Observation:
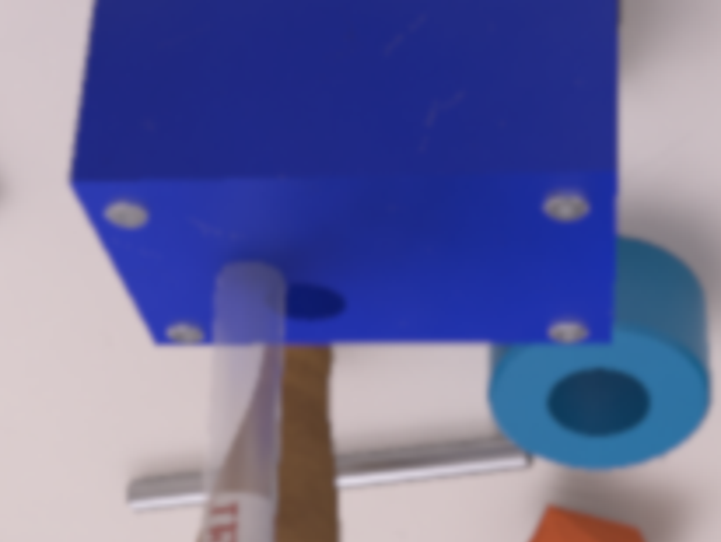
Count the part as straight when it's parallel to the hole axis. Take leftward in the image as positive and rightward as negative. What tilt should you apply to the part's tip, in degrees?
-1.9°

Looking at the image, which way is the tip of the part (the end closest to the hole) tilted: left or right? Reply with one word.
left

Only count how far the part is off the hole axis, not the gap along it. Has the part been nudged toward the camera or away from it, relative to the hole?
Toward it

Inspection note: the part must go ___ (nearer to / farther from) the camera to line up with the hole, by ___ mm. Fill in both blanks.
Farther from, 6.4 mm

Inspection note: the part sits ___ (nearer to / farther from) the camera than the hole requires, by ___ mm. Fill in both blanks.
Nearer to, 6.4 mm

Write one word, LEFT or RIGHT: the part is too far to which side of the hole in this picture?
LEFT

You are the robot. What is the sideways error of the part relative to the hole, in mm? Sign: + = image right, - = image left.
-6.8 mm
